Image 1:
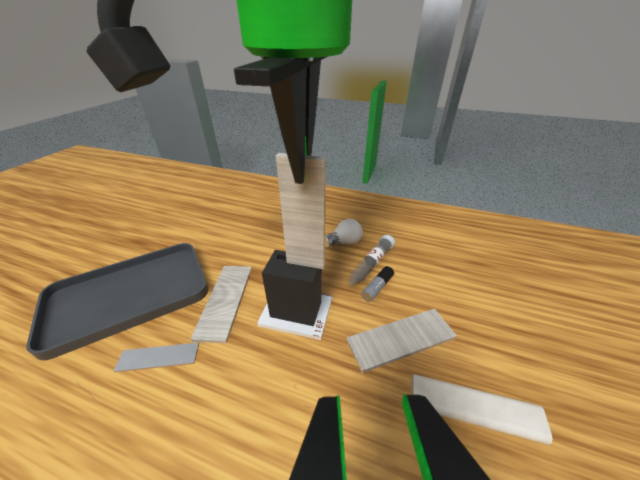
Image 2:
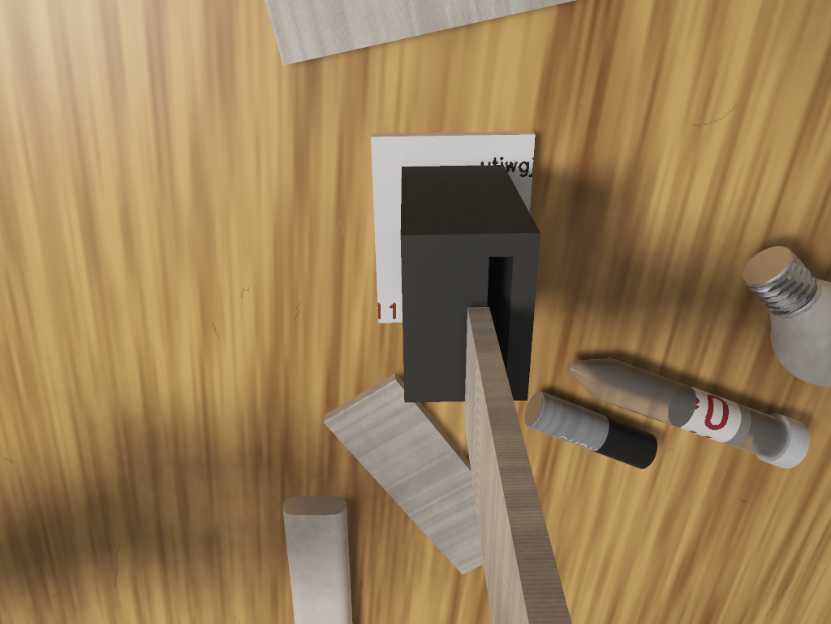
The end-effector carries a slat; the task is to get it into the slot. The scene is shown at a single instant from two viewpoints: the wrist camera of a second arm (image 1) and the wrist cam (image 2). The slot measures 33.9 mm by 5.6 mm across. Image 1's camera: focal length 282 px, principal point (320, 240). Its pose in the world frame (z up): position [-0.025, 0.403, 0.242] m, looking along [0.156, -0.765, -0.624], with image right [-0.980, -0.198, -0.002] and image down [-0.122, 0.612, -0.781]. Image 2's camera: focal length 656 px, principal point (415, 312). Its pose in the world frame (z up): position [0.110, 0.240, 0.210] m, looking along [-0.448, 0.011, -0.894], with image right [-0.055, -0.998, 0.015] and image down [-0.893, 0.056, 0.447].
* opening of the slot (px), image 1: (294, 259)
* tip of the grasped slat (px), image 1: (305, 264)
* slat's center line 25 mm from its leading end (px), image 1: (304, 242)
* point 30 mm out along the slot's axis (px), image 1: (292, 233)
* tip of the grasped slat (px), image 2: (476, 367)
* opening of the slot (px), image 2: (498, 321)
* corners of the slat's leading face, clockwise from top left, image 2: (467, 307), (489, 306), (484, 421), (464, 422)
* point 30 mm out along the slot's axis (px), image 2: (516, 389)
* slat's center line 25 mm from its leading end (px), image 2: (487, 427)
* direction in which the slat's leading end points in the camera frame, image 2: [-0.01, -0.45, 0.89]
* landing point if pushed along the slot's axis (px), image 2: (475, 364)
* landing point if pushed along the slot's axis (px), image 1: (305, 265)
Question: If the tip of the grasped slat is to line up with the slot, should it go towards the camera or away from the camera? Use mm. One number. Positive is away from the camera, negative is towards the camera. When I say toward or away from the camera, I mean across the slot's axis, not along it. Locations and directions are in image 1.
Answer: 8.8
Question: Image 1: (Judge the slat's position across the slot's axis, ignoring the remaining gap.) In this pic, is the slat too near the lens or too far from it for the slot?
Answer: Too near
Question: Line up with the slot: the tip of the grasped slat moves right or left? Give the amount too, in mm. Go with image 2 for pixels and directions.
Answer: 7.7 mm right
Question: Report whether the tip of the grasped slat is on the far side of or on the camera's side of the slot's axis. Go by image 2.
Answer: far side
